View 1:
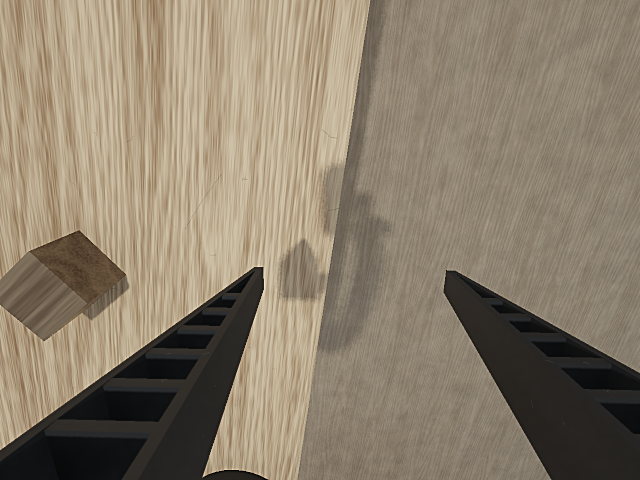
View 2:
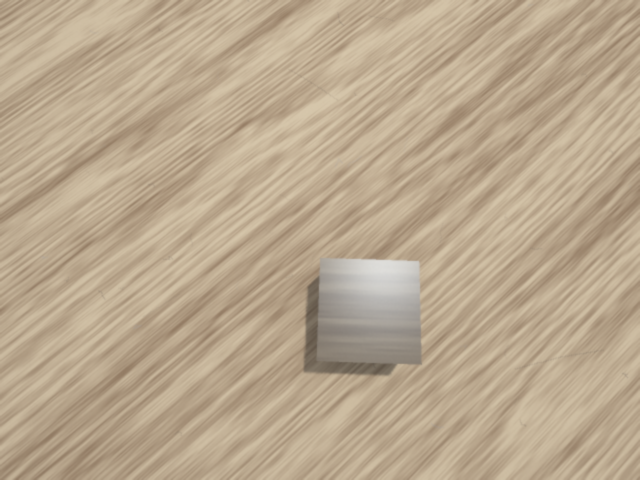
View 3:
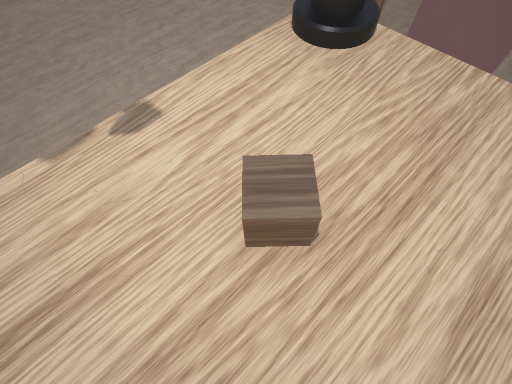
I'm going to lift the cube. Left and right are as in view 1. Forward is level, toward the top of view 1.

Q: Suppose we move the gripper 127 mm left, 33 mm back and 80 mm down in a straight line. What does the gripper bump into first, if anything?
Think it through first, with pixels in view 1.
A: Path of the gripper's tip: (353, 279) to (132, 273)
Height above the table: 108 mm to 27 mm
After 146 mm, a finger hits the cube at (67, 286).
Answer: The cube
